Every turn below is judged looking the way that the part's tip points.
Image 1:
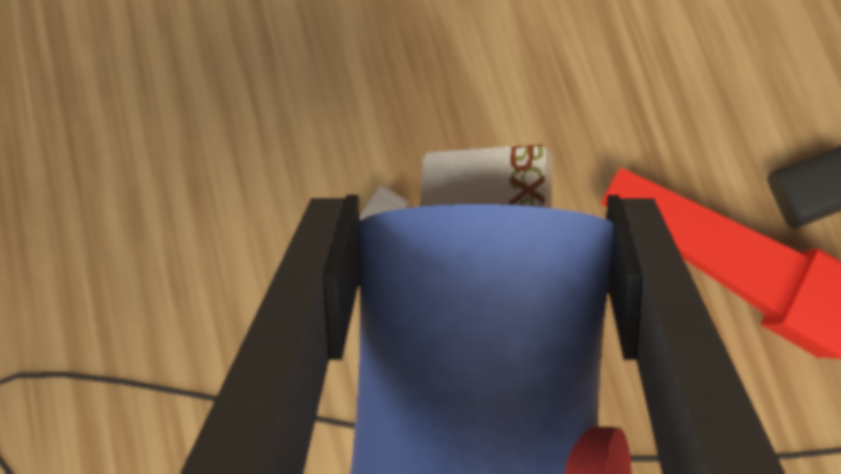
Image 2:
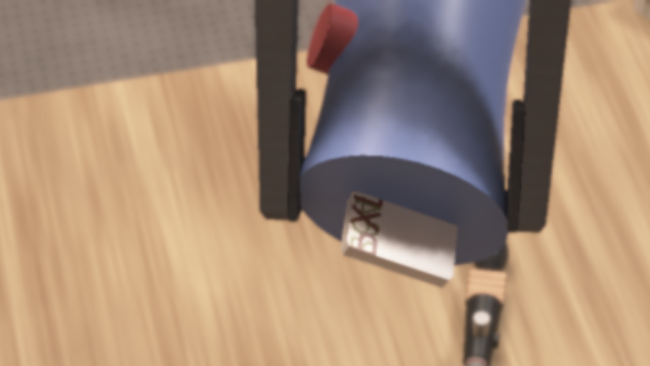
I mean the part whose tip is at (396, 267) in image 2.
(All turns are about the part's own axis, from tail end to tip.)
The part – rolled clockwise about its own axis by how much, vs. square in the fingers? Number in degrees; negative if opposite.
-23
